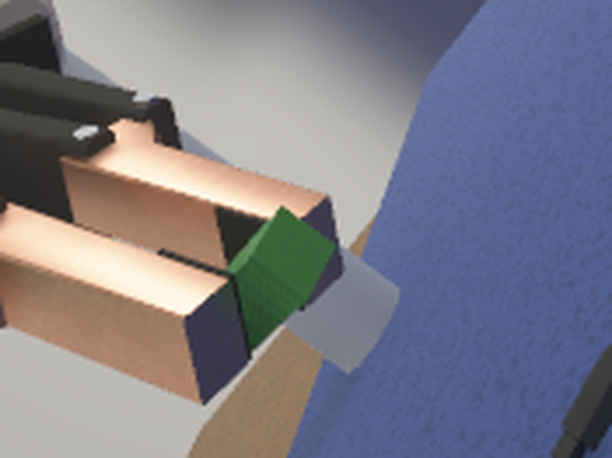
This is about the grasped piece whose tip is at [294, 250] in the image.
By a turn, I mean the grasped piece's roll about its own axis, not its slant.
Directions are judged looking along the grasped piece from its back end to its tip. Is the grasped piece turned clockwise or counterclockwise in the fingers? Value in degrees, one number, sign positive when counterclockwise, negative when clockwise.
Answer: -15.9
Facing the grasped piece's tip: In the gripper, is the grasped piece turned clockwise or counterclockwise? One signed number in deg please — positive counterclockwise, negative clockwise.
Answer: 15.9
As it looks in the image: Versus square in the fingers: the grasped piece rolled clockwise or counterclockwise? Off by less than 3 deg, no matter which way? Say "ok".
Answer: counterclockwise
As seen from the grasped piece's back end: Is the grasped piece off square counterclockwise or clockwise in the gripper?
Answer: clockwise
